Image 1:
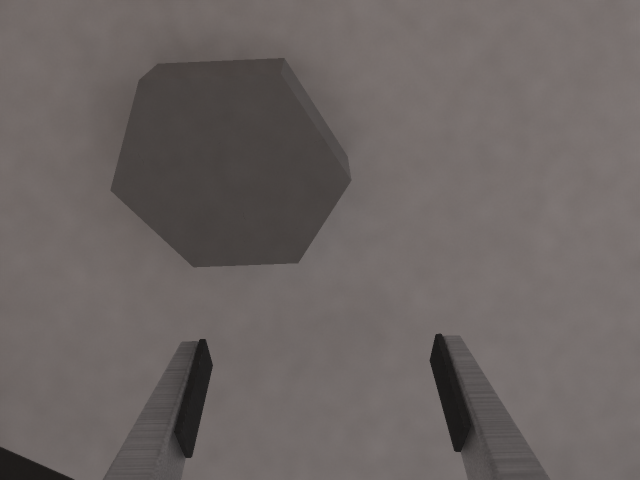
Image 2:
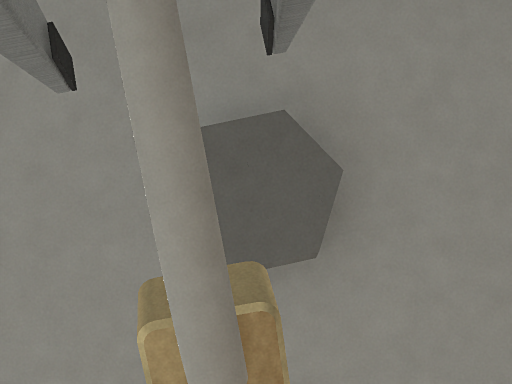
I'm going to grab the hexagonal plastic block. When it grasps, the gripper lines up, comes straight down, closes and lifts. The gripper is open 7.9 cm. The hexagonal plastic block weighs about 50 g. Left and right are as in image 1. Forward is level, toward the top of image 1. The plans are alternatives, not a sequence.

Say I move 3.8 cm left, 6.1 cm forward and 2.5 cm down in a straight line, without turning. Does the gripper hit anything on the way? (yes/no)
yes

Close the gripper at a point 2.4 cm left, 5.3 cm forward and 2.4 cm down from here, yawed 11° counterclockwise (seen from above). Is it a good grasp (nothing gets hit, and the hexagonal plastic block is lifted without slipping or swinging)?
Yes

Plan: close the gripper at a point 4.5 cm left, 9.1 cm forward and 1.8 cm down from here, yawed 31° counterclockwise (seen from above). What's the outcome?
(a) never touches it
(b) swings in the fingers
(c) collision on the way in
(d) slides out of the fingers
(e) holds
d
